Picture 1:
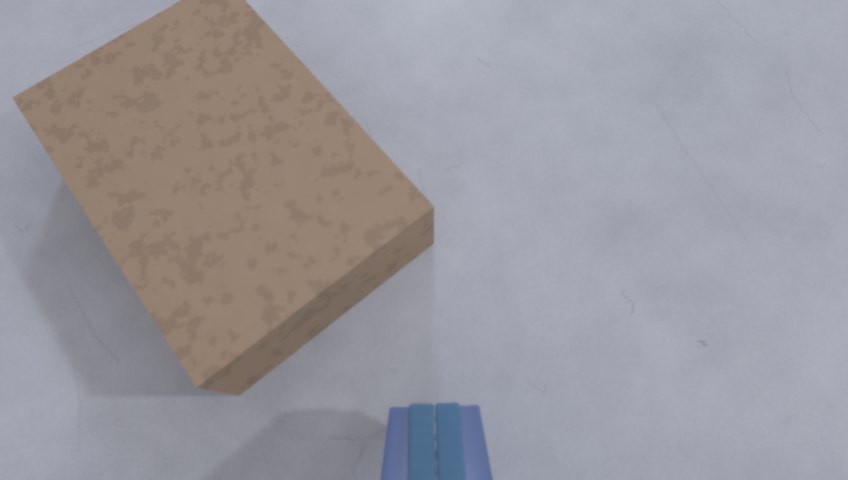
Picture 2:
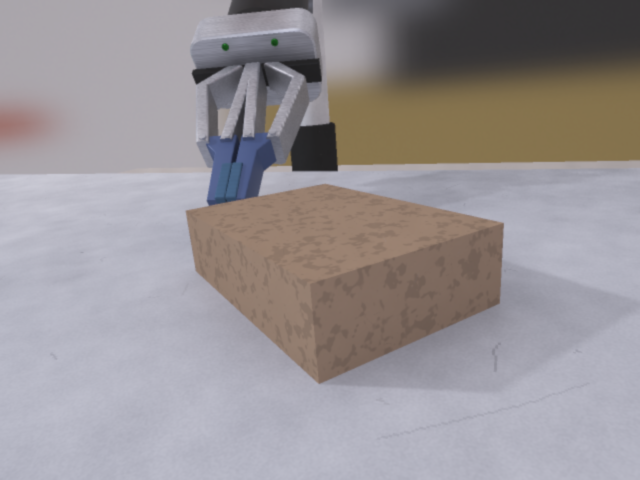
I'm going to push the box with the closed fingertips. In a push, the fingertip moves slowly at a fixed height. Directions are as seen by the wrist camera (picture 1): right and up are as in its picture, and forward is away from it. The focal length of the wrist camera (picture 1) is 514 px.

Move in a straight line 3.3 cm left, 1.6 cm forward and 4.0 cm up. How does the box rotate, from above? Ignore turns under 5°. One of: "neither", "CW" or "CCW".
neither

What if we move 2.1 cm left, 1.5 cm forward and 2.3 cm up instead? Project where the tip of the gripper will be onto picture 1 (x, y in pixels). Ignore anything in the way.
[359, 326]

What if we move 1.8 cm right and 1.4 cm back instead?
[519, 454]
